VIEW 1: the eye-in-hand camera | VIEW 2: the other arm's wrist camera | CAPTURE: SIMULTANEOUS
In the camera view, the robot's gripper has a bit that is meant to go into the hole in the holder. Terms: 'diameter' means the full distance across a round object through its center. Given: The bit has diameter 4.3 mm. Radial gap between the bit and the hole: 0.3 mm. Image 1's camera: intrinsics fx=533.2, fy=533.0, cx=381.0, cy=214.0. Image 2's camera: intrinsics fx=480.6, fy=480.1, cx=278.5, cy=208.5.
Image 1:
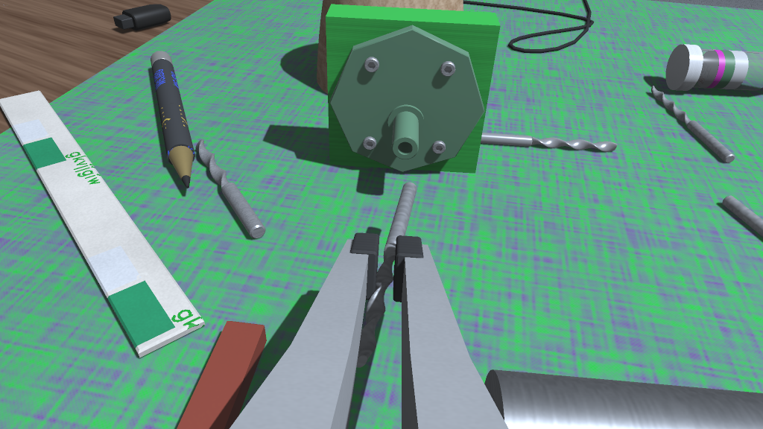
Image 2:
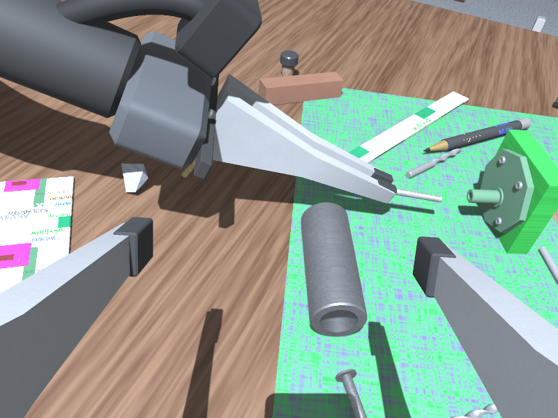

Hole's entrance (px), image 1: (405, 148)
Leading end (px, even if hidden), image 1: (410, 187)
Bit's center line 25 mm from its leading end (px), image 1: (396, 234)
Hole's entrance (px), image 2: (469, 195)
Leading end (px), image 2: (441, 199)
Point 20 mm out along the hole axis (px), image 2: (440, 194)
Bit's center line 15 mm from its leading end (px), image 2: (419, 195)
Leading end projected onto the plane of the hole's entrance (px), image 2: (469, 200)
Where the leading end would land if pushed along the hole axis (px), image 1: (410, 154)

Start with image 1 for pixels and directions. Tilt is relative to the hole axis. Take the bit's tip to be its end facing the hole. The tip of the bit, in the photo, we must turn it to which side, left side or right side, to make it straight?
left

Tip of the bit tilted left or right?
Right

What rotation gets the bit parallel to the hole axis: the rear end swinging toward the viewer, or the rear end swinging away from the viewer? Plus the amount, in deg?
3° away

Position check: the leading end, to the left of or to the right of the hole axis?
Right

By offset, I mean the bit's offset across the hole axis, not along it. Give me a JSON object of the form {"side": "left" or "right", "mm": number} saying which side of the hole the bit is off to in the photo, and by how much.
{"side": "right", "mm": 1.9}

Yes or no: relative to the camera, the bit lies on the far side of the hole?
Yes

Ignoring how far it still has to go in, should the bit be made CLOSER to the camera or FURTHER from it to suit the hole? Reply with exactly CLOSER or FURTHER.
CLOSER

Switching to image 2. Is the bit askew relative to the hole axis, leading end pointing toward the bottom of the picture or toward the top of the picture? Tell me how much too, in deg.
7° down

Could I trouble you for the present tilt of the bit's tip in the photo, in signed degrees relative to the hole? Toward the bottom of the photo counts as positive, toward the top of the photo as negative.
+7°

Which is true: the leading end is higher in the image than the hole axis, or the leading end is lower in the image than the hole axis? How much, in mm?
3.1 mm lower

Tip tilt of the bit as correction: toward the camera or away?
As correction, the tip should be tilted 4° away from the camera.
